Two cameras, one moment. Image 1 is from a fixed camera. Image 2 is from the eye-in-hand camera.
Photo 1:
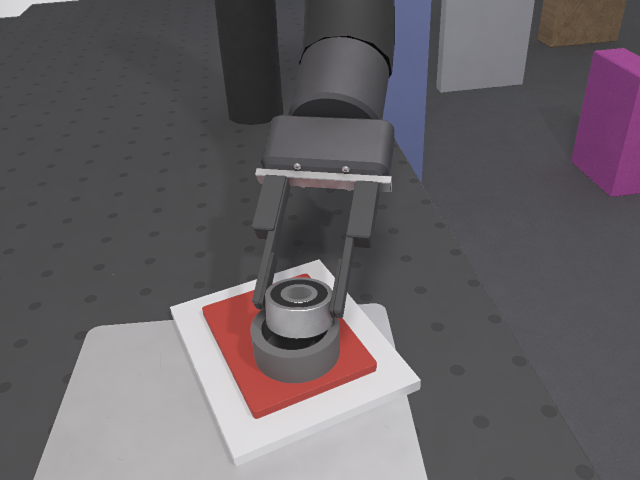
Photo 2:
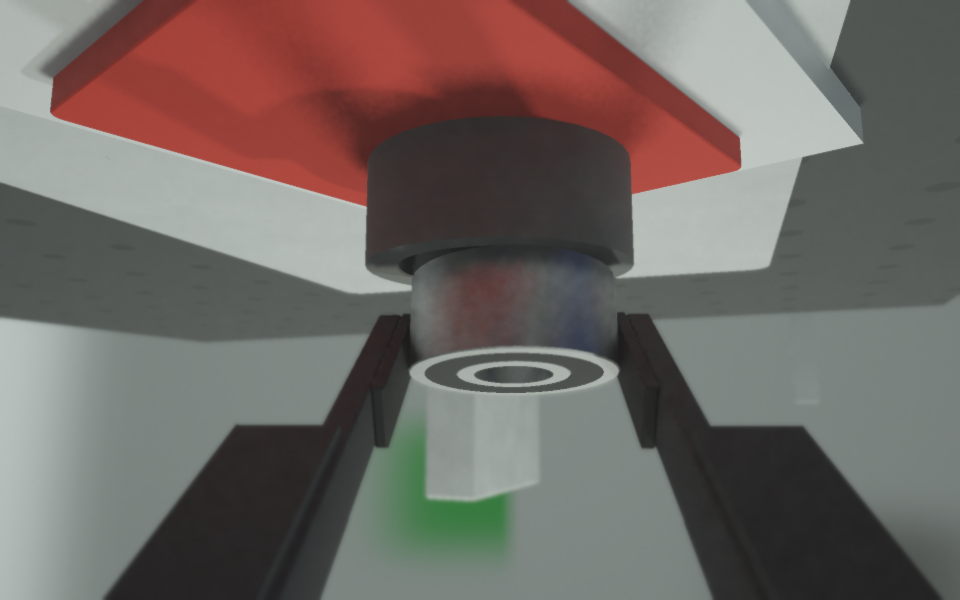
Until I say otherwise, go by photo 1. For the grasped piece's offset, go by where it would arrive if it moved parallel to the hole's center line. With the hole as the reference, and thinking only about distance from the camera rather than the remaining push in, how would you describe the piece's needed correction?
Closer to the camera
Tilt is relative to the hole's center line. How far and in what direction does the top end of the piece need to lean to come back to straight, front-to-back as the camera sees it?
9.3° toward the camera
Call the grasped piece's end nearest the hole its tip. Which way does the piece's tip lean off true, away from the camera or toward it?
Toward
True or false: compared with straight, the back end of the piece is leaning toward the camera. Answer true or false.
false
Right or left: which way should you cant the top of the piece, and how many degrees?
Left, 3.4 degrees
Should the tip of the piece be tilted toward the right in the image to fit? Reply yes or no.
yes
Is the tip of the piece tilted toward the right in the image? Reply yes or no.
no
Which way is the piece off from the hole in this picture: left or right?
right
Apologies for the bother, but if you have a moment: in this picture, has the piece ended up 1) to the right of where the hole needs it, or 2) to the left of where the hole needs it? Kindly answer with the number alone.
1
